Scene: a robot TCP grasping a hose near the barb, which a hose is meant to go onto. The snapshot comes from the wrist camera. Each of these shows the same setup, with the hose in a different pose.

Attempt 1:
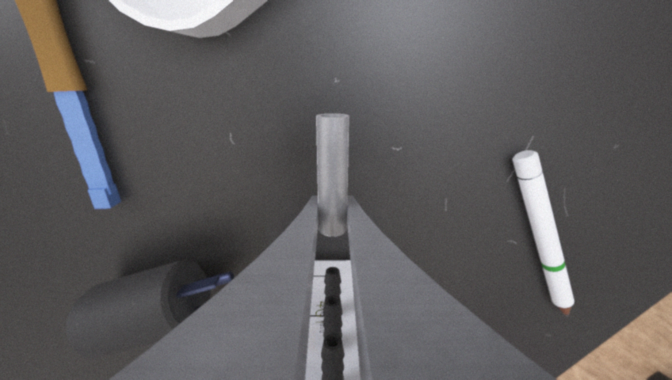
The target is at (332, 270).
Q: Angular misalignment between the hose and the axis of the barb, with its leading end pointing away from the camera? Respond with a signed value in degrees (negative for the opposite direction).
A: 0
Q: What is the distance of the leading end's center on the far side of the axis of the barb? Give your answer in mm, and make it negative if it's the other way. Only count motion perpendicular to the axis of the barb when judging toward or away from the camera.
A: 0.0
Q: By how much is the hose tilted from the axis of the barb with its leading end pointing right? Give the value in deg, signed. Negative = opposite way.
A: 0

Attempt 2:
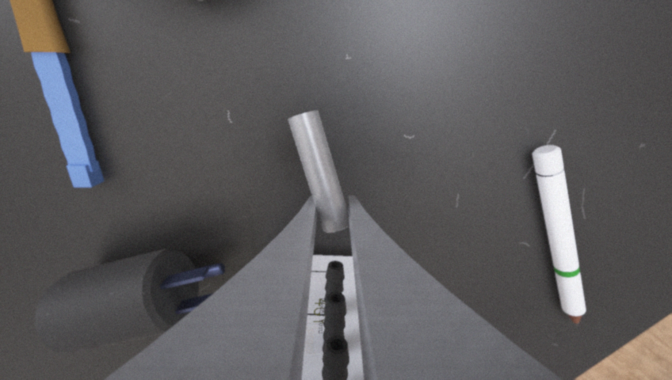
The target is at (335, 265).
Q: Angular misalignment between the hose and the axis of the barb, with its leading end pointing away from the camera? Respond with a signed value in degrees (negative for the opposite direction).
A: -9
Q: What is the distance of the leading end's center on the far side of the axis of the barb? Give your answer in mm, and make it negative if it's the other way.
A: 7.0
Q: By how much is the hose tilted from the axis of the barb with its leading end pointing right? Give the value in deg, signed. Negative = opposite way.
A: 20

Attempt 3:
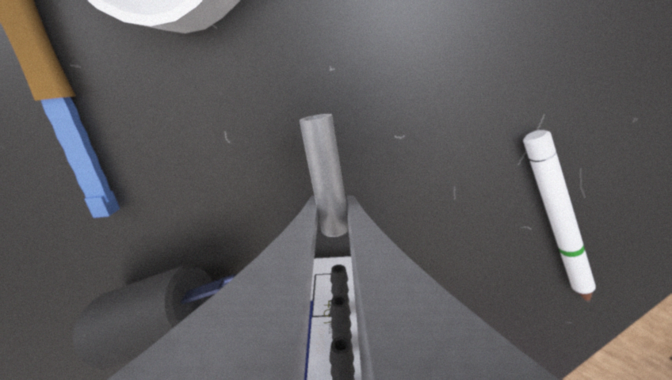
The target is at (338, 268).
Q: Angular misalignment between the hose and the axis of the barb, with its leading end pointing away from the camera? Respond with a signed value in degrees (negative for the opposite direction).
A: -1
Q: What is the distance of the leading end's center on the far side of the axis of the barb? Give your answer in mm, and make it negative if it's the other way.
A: 4.0
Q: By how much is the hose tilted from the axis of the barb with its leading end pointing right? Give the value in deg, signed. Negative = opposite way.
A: 6

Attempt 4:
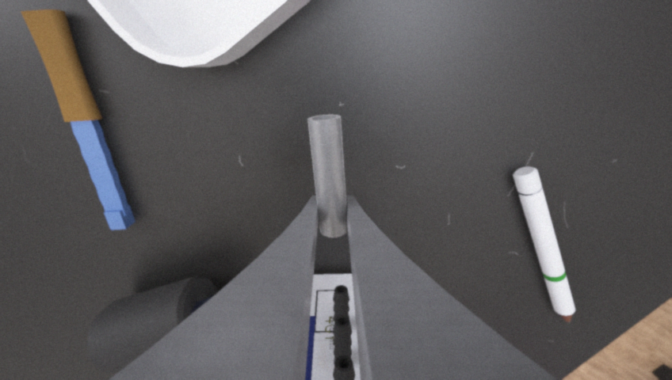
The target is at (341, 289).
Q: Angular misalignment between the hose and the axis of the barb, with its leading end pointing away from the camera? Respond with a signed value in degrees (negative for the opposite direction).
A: 2
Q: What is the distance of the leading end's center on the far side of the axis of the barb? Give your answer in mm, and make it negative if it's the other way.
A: -0.8
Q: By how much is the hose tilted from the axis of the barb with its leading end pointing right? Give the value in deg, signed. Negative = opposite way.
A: 3

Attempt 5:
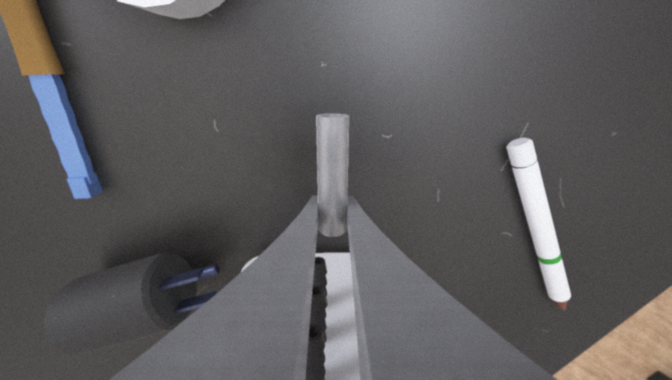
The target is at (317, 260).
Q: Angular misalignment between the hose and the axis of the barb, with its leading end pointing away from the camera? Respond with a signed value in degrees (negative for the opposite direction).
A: 0
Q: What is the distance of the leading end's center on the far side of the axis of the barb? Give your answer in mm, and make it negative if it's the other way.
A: 2.0
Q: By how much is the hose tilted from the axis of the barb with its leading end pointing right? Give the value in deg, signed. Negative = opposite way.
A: 0

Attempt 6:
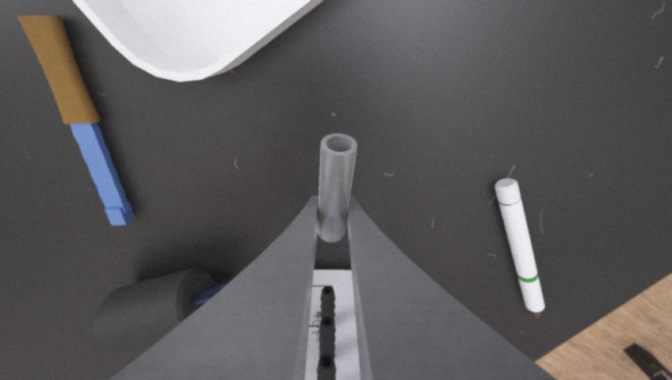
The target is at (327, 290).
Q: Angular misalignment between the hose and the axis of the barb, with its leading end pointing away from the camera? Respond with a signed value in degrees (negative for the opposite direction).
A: 18
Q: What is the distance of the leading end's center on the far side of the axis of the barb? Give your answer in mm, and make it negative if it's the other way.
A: -3.2
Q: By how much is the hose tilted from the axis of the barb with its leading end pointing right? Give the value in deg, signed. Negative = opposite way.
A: -3

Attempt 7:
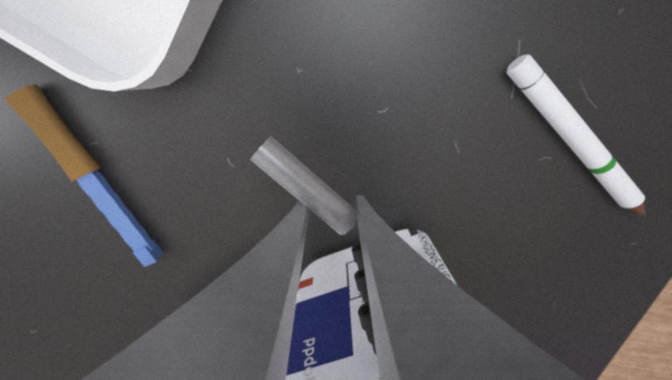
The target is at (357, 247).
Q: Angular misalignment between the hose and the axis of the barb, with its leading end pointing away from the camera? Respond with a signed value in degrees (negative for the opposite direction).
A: -5
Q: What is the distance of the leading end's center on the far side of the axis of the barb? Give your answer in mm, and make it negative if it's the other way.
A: -2.7
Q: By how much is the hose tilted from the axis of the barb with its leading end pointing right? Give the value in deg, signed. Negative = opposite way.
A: 25

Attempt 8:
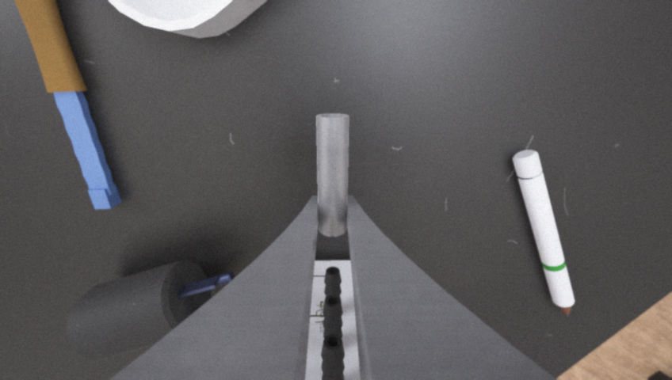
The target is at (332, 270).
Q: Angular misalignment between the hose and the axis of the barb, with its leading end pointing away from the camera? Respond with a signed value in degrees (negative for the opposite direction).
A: 0
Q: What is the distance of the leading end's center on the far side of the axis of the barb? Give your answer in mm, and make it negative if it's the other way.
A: 0.0
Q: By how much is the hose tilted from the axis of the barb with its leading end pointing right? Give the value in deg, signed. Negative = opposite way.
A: 0
